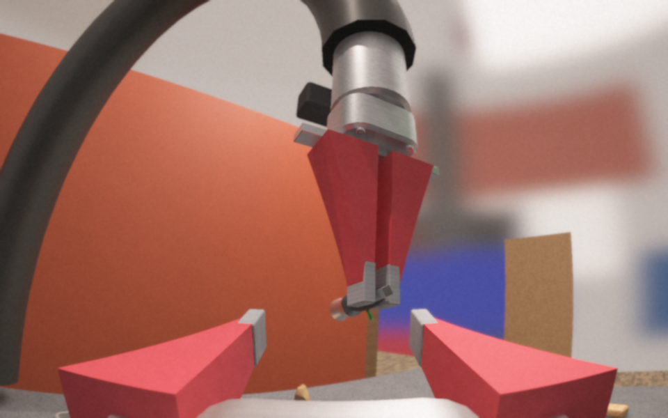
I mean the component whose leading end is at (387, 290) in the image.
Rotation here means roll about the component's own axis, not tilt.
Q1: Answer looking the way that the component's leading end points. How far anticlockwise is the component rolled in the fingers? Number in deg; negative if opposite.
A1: -27
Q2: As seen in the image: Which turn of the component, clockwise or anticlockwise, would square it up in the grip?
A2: Clockwise
